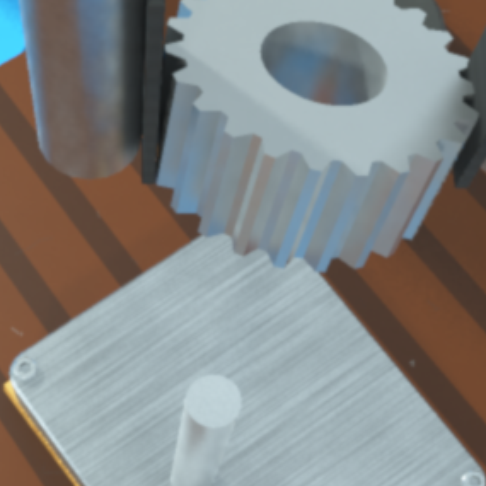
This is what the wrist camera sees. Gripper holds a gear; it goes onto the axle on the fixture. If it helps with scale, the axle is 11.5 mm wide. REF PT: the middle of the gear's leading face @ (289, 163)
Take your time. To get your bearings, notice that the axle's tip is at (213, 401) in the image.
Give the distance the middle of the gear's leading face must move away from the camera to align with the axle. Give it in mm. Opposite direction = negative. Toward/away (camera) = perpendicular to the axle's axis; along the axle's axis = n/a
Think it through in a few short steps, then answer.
Leading end at (289, 163), axle at (213, 401)
Gap along the axis ≈ 86.3 mm
Pushed straight on, it lands at (214, 417)
Its miss has a component of 15.2 px closer to the camera
Scale that way ≈ 4.61 px/mm
Offset = 15.2 / 4.61 = 3.3 mm
Final answer: 3.3
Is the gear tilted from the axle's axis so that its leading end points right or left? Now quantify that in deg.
2° left
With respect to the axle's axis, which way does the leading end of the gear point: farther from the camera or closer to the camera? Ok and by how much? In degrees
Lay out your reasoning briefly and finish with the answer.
If it were straight, the gear would be seen about 35° from end-on
It's seen about 53° from end-on
Its rear end leans 53 - 35 = 18° farther from the camera, so its leading end points closer to the camera
Final answer: 18° closer
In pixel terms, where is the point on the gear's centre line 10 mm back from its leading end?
(316, 84)
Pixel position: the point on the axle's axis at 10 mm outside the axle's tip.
(218, 383)
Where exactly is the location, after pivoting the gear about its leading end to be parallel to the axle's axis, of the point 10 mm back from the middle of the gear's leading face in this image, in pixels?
(306, 104)
